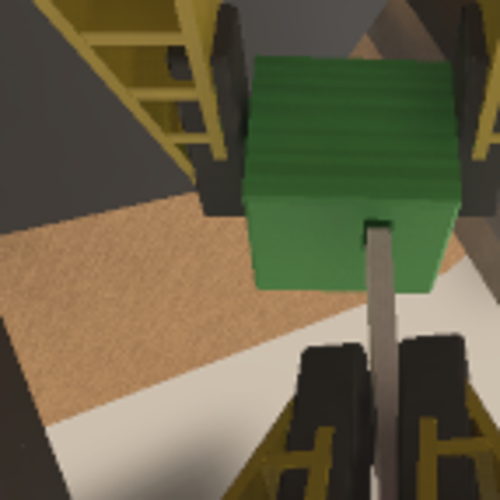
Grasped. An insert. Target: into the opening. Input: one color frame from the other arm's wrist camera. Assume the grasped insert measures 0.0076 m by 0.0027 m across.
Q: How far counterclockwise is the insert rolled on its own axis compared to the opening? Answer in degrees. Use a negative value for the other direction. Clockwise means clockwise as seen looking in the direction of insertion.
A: 1

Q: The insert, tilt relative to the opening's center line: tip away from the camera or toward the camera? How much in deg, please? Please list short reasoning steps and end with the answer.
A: If it were straight, the insert would be seen about 63° from end-on
It's seen about 64° from end-on
Its tail end leans 64 - 63 = 1° away from the camera, so its tip points toward the camera
Answer: toward, 1°

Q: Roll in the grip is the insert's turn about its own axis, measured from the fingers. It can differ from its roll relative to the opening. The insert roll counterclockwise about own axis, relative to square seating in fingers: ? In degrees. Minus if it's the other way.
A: -13

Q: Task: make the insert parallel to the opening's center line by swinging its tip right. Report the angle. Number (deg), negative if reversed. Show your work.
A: Tip at (377, 243)
20 mm back along its center line: (385, 401)
If it were straight, that would be at (379, 402)
The difference has a component of 6.7 px right
At about 8.85 px/mm, that's 6.7 / 8.85 = 0.8 mm
Its tail end leans asin(0.8 / 20) = 2° that way, so its tip points left
Answer: 2
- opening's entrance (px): (377, 235)
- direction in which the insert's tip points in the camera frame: [-0.03, -0.85, 0.52]
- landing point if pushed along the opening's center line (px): (377, 234)
